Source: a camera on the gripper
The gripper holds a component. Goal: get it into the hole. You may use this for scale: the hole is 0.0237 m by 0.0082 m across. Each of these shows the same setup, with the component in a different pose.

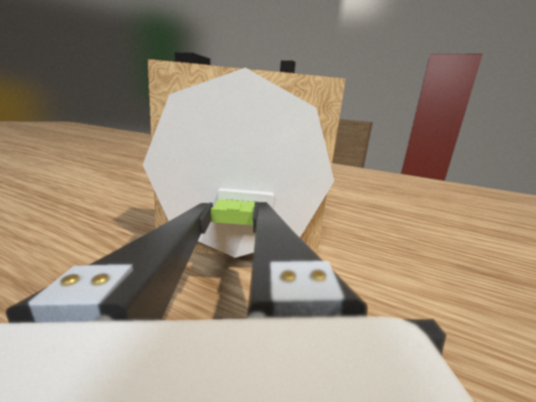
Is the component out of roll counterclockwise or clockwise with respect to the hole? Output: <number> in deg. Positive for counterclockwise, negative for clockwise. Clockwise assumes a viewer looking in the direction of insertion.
0
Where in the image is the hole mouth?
(244, 206)
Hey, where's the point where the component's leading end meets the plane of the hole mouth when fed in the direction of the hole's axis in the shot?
(236, 205)
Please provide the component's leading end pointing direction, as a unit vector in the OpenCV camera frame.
[-0.01, -0.31, 0.95]

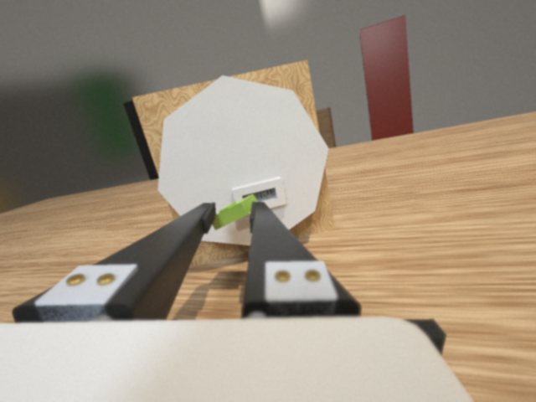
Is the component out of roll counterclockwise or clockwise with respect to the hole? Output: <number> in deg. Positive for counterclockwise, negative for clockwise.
18
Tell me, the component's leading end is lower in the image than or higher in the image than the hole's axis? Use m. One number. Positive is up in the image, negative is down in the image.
-0.0019
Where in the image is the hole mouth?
(259, 197)
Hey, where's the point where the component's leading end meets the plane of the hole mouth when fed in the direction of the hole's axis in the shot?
(240, 200)
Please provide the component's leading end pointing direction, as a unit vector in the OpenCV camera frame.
[0.34, -0.29, 0.90]

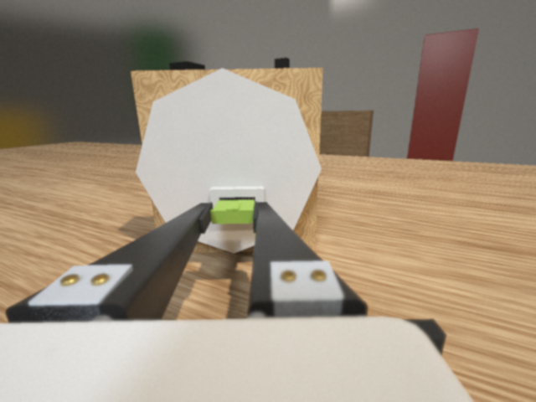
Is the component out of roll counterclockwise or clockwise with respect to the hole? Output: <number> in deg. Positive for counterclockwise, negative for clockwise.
0
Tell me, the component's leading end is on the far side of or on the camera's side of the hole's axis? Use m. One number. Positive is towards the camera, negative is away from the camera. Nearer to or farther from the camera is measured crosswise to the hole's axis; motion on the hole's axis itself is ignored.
0.0000
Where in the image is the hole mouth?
(237, 202)
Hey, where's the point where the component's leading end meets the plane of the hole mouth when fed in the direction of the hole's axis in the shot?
(237, 202)
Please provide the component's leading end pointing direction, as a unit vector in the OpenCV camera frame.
[-0.01, -0.31, 0.95]

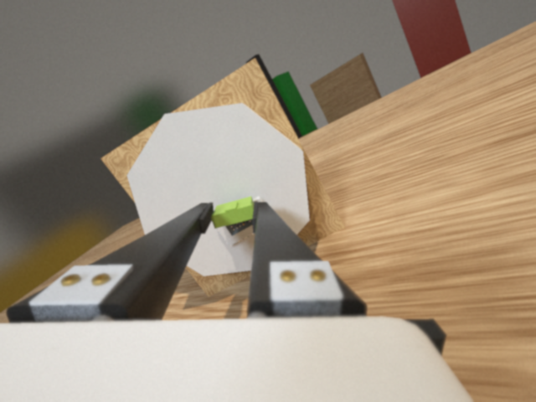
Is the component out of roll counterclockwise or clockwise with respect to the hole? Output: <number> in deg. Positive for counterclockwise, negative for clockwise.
-15
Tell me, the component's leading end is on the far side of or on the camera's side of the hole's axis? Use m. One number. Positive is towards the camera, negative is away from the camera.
0.0101
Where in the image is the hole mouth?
(243, 222)
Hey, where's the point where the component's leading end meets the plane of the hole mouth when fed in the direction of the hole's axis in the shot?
(235, 205)
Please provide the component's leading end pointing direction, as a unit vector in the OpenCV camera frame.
[-0.03, -0.30, 0.95]

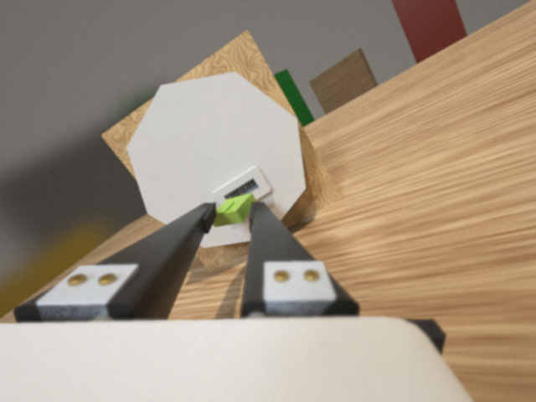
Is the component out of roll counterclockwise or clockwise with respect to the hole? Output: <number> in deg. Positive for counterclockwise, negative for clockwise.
-5
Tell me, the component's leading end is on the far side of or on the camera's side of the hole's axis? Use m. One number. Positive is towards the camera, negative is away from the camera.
-0.0019
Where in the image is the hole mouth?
(241, 192)
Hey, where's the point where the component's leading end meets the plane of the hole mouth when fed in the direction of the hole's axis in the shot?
(243, 195)
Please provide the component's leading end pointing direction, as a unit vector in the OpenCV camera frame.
[0.45, -0.55, 0.70]

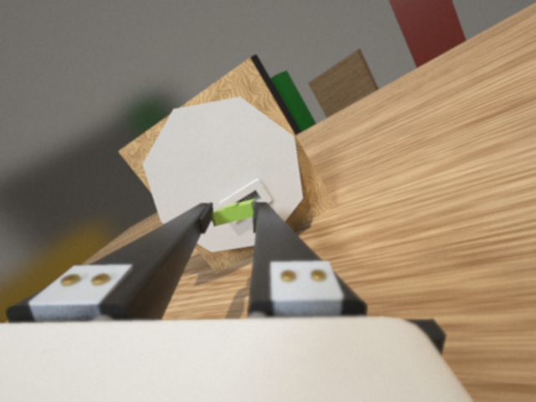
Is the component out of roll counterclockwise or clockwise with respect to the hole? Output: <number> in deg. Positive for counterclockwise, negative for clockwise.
-17
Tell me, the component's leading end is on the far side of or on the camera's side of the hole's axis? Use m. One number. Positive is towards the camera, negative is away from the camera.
0.0046
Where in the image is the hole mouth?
(245, 202)
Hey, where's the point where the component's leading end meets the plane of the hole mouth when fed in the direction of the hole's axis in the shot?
(242, 195)
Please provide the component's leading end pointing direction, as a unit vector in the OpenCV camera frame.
[0.10, -0.15, 0.98]

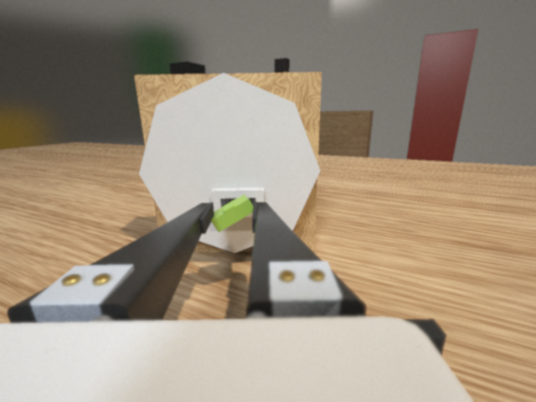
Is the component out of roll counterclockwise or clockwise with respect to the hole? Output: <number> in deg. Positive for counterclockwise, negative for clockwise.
28
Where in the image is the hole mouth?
(238, 203)
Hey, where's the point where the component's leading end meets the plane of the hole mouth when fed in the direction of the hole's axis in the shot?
(233, 202)
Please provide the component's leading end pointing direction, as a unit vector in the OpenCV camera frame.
[-0.18, -0.21, 0.96]

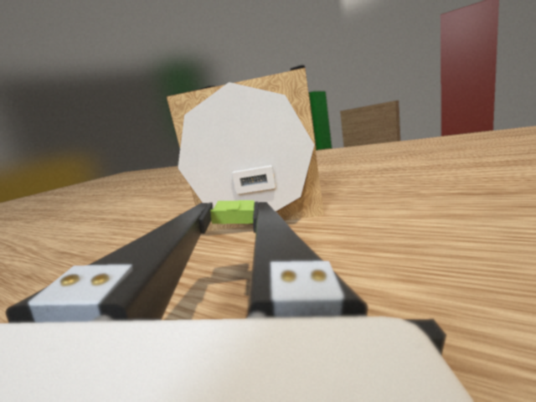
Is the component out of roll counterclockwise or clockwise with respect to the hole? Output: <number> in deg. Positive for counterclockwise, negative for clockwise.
-9
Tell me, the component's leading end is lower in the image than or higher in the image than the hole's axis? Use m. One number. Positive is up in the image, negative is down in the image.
-0.0027
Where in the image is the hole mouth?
(253, 180)
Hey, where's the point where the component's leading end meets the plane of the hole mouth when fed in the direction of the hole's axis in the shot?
(250, 183)
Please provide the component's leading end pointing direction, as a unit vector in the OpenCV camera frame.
[-0.01, -0.31, 0.95]
